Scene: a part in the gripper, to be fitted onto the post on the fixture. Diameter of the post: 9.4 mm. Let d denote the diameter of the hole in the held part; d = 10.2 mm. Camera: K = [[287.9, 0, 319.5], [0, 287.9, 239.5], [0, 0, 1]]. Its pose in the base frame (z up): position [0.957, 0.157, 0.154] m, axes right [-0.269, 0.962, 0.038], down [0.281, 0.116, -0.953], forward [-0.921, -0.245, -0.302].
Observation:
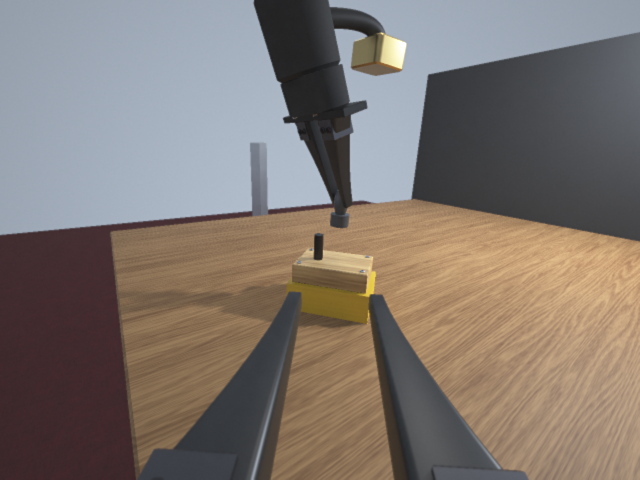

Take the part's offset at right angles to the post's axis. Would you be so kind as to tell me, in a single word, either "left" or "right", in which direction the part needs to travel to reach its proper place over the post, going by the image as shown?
left
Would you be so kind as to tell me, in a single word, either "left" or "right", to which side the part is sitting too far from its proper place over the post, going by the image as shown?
right
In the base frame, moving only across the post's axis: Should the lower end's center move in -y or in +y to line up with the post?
-y
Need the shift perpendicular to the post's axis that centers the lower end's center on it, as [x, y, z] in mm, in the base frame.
[18.8, -16.0, 0.0]
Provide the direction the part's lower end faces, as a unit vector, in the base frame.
[-0.02, -0.03, -1.00]
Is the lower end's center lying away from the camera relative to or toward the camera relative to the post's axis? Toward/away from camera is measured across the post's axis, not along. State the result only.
away
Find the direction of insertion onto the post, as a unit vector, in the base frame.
[0.00, 0.00, -1.00]
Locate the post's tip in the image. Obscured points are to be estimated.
(319, 234)
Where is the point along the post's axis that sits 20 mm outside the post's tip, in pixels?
(319, 214)
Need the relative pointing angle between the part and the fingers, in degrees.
22
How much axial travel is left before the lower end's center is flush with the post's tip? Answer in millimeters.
6.3 mm
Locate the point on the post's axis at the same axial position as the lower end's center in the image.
(319, 228)
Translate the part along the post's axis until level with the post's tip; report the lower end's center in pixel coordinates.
(338, 231)
